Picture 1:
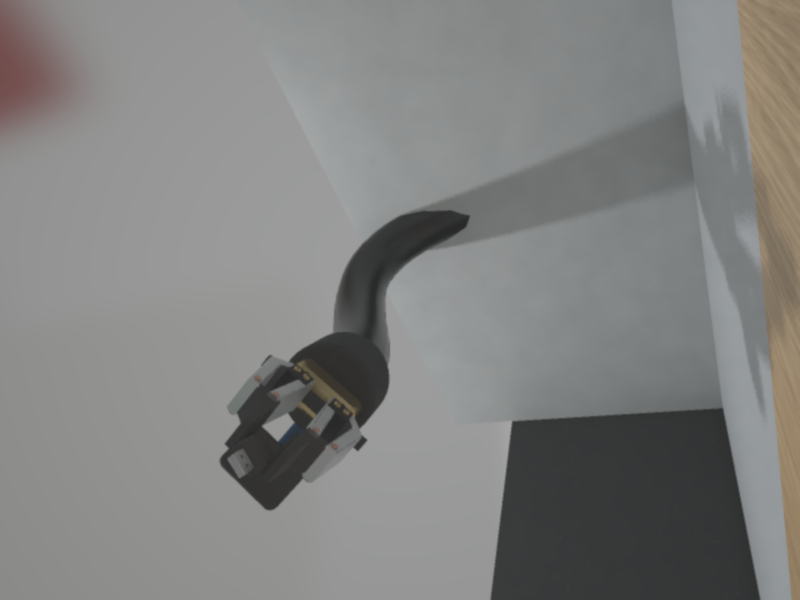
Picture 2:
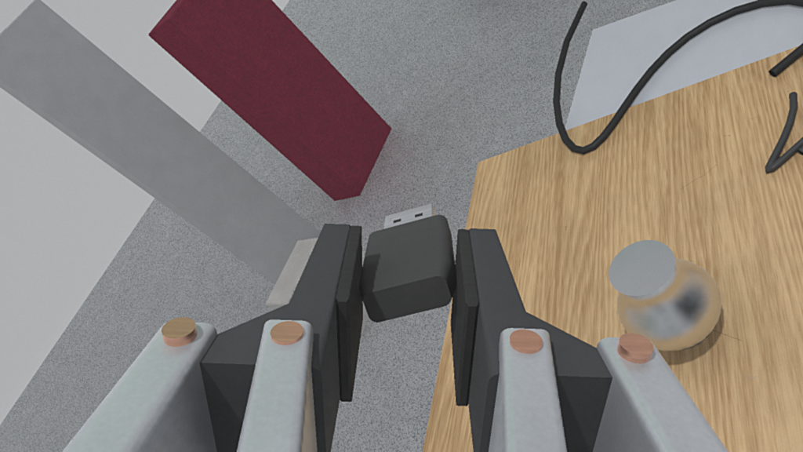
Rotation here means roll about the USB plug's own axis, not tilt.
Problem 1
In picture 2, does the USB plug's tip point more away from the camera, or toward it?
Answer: Away

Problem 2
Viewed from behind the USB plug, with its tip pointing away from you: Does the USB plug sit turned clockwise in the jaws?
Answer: No

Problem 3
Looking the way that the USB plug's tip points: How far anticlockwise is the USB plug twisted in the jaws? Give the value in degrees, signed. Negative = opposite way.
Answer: 18

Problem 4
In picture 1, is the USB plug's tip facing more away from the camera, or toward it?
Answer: Toward

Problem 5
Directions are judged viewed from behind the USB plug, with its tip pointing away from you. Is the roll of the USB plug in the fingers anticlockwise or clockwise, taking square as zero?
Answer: Anticlockwise
